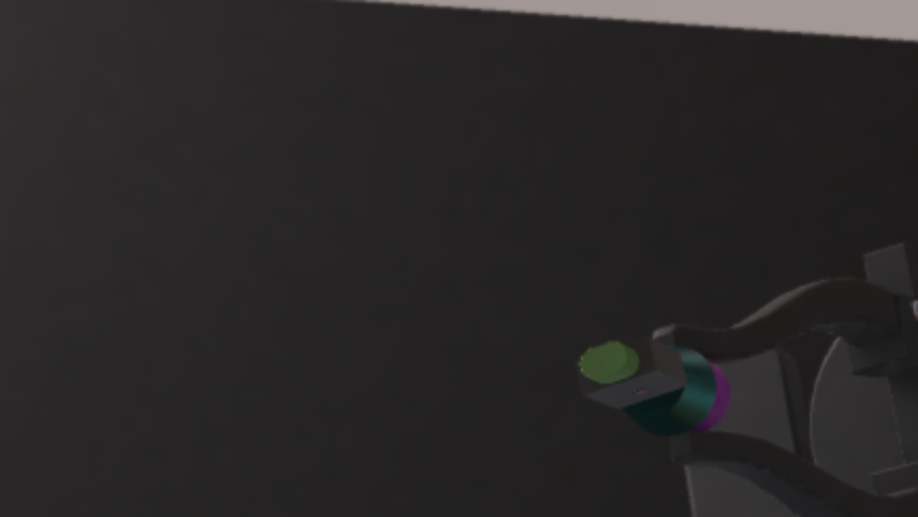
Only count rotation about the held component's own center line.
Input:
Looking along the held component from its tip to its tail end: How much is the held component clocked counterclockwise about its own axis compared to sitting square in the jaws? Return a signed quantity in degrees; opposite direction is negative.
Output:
6

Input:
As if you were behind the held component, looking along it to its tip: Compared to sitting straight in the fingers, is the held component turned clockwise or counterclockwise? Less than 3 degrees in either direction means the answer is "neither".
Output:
clockwise

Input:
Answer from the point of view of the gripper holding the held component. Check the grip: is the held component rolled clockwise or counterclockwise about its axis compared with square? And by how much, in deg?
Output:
6 degrees clockwise

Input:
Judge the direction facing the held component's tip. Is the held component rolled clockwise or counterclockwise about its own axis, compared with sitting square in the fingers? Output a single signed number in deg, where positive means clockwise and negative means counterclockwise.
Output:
-6
